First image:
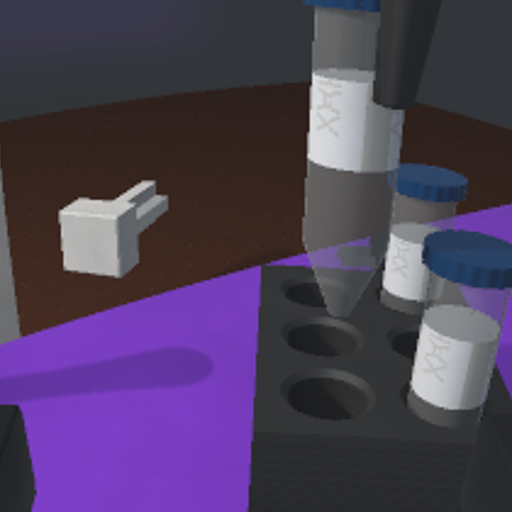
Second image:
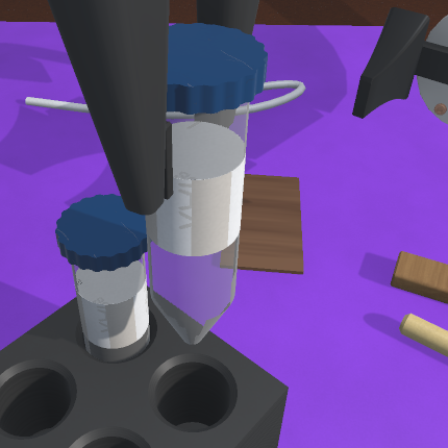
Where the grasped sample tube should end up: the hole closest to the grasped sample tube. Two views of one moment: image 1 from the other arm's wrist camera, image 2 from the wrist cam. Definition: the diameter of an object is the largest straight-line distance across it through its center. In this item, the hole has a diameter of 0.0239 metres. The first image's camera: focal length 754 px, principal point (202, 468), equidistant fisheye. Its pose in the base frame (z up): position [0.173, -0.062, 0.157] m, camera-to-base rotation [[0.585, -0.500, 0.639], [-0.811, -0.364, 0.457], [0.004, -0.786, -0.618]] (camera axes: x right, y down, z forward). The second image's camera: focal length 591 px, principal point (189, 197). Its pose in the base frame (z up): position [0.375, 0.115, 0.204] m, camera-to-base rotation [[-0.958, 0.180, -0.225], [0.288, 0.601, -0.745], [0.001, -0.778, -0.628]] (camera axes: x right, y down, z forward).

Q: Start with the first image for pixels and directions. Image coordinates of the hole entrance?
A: (328, 392)

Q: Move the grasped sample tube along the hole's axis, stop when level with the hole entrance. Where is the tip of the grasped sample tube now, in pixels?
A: (329, 393)

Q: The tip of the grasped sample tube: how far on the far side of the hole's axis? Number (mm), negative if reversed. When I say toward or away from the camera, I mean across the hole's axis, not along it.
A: 0

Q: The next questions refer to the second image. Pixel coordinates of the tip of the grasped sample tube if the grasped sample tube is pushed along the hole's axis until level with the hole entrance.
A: (191, 389)

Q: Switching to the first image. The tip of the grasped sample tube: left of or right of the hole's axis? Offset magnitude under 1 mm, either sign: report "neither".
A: neither

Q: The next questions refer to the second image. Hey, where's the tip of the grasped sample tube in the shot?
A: (192, 336)

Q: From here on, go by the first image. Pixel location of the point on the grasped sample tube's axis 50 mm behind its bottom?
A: (355, 132)

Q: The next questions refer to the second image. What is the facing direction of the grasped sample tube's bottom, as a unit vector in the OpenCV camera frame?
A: [0.00, 0.78, 0.63]

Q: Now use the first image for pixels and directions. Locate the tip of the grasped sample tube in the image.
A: (338, 312)

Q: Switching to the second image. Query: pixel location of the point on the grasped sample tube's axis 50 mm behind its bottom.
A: (193, 200)

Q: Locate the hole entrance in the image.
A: (192, 390)

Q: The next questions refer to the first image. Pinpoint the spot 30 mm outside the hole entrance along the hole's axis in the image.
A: (338, 299)

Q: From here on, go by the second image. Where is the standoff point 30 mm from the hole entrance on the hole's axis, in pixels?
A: (193, 329)
